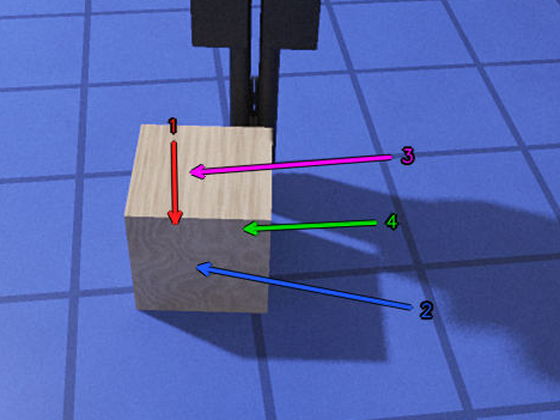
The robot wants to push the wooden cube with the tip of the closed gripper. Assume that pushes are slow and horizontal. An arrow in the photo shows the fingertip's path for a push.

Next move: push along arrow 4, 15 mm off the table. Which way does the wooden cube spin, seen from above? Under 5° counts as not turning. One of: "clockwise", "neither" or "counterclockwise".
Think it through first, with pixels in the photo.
The push goes from [375, 222] to [246, 228].
In the photo, it goes mostly left.
The center of mass is at [204, 218]. Projected to the push's height, it's at [204, 231].
The push's line passes through the center of mass.
Pushing left, through the center of mass, slides it with almost no turn.
Answer: neither
